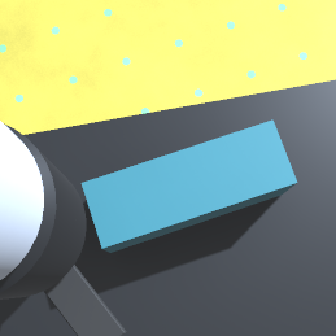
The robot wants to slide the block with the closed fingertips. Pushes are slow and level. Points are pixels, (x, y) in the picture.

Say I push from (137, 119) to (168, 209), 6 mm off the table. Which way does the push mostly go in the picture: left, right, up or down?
down

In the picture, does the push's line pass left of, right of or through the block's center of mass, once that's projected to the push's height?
Left of it

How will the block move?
It slides, and turns counterclockwise by about 30° (seen from above).
